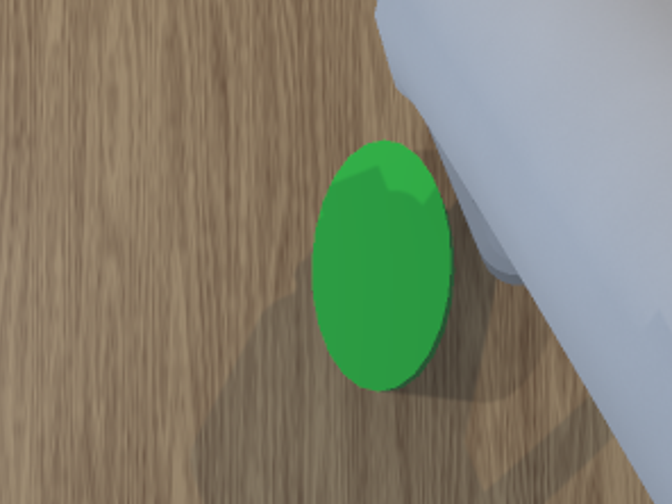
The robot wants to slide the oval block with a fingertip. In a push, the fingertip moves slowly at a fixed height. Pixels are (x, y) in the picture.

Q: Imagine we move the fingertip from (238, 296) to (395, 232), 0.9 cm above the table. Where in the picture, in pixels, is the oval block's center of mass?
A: (384, 267)

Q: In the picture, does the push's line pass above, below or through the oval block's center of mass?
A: Above it

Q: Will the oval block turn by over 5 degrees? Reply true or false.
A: true
